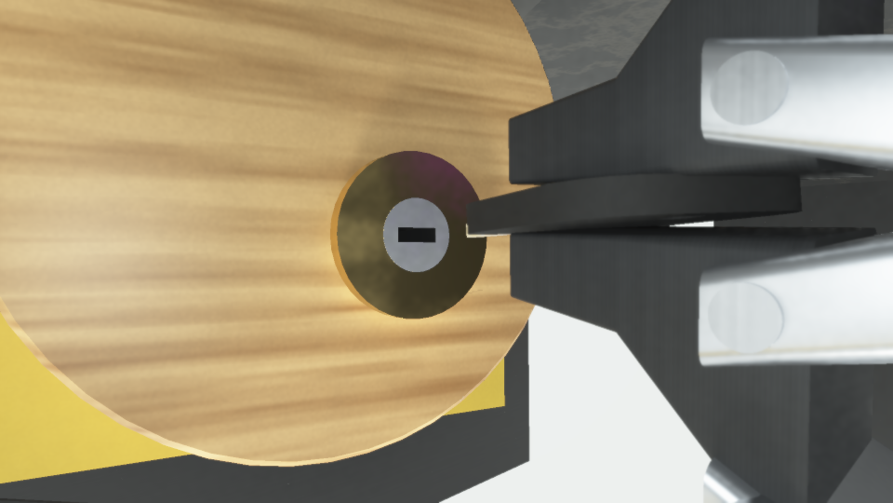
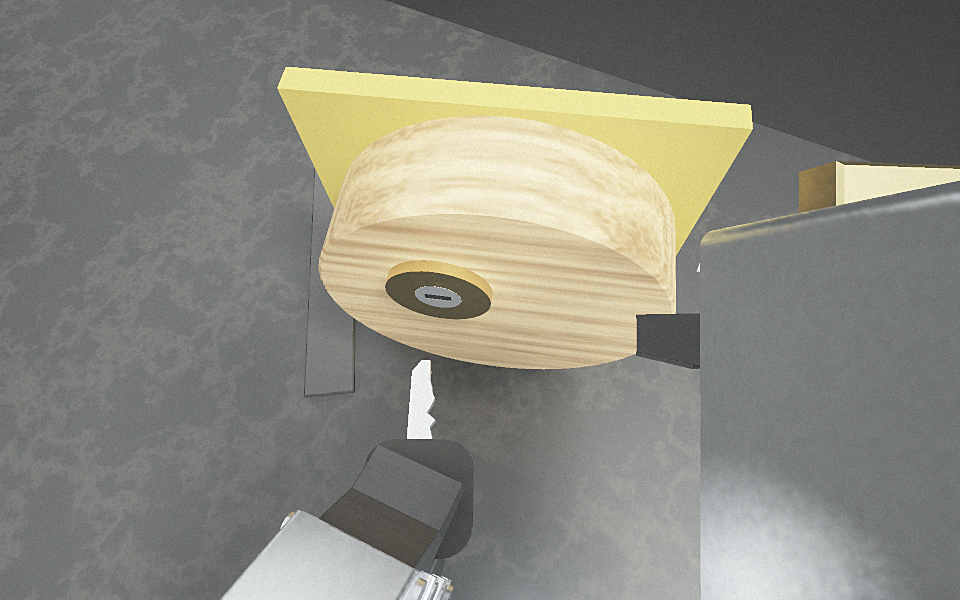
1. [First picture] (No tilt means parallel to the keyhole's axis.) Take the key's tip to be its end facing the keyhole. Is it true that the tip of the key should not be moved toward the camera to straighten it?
No
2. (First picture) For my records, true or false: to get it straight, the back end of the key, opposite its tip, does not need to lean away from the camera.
False
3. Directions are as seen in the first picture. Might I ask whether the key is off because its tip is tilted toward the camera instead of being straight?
No
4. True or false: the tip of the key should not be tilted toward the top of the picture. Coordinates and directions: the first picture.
False
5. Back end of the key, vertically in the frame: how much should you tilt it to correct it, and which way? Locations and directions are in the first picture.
2°, down
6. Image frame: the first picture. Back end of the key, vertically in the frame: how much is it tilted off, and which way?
2°, up
